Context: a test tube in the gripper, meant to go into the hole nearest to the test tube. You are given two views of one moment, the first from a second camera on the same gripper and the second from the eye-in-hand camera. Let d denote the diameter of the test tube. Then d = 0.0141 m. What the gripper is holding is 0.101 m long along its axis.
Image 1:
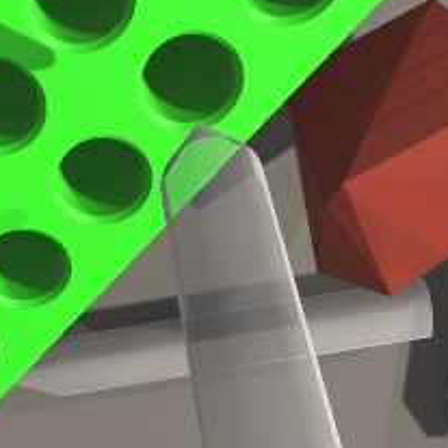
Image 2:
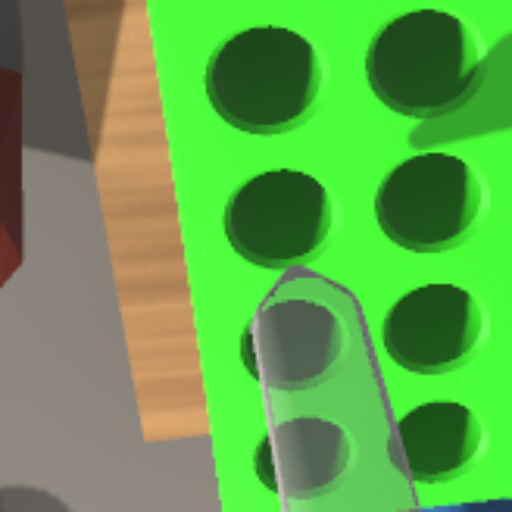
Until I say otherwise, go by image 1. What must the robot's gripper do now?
It's lined up and straight, so slide it straight in.
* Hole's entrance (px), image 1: (189, 82)
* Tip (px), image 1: (201, 136)
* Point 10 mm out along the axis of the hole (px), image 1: (196, 114)
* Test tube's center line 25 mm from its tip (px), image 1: (223, 233)
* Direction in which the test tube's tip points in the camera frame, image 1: [-0.04, -0.69, 0.72]
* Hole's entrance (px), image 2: (282, 218)
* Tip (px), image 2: (296, 276)
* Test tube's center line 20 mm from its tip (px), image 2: (316, 358)
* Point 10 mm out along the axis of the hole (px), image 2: (290, 252)
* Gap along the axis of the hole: 16.7 mm
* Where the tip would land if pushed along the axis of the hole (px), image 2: (282, 218)
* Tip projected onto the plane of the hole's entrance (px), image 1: (189, 82)
